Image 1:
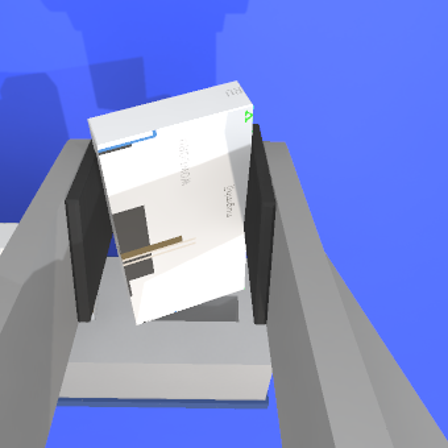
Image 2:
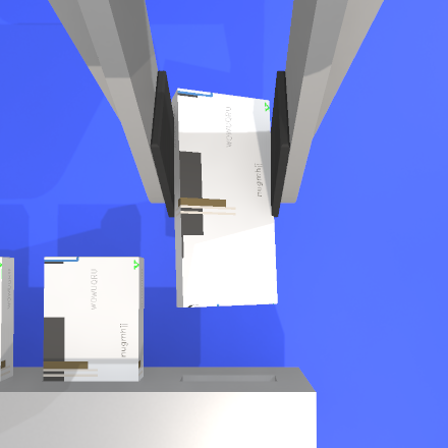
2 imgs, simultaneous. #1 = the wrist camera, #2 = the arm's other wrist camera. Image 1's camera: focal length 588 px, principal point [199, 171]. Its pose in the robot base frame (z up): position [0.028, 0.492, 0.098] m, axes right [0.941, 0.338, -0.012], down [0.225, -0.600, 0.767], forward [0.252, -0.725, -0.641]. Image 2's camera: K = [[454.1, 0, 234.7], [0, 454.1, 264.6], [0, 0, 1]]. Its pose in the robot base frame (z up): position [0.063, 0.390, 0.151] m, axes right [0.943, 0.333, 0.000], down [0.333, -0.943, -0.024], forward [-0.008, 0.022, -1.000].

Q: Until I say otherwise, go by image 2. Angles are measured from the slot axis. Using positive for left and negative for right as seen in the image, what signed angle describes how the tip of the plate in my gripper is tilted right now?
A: -2°

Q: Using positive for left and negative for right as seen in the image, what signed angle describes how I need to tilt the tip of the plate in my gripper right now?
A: 2°

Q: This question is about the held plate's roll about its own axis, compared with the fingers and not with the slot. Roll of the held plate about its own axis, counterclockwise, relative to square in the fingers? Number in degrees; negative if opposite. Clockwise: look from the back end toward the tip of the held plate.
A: +21

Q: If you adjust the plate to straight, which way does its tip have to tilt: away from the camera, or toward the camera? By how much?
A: Away from the camera, 3 degrees

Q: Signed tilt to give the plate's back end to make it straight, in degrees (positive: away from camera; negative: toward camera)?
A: -3°

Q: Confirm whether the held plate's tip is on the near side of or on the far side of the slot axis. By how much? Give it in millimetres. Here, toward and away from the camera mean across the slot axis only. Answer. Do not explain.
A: 6.7 mm to the near side

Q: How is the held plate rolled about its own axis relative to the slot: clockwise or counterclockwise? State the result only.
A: counterclockwise

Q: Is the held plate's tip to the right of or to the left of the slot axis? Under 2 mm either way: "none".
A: none
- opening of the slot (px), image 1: [188, 308]
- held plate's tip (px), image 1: [186, 294]
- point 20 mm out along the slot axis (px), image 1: [187, 267]
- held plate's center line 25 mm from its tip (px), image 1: [180, 225]
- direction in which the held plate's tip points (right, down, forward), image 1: [0.03, 0.68, 0.74]
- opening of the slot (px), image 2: [228, 378]
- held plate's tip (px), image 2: [227, 305]
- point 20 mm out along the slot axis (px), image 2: [228, 302]
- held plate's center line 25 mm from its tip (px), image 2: [224, 207]
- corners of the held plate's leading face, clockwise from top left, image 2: [176, 307], [266, 303], [277, 303], [183, 307]
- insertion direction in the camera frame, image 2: [0.00, 1.00, -0.02]
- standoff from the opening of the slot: 19.6 mm
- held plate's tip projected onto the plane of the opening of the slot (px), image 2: [227, 384]
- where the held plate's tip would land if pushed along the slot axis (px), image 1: [187, 333]

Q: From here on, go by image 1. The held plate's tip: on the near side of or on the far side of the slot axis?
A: near side

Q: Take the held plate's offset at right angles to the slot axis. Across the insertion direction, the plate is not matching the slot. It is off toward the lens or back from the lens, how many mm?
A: Toward the lens, 6.7 mm.

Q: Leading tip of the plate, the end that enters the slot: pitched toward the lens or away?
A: Toward the lens

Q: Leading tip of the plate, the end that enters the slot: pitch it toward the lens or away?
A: Away
